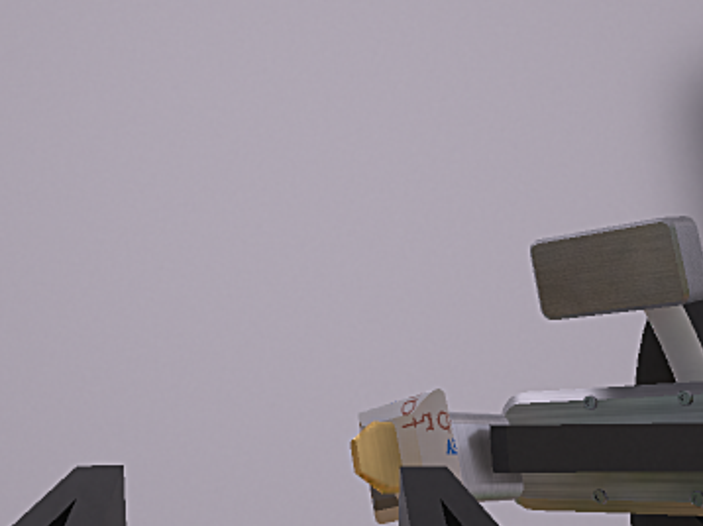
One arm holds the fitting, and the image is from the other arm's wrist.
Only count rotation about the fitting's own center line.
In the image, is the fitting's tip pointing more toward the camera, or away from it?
toward

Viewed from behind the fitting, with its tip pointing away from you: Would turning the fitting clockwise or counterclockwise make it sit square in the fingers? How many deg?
10.6 degrees counterclockwise

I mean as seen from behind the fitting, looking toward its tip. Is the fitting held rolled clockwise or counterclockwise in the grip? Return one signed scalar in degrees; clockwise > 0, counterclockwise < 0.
10.6

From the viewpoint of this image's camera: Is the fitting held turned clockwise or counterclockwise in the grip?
counterclockwise
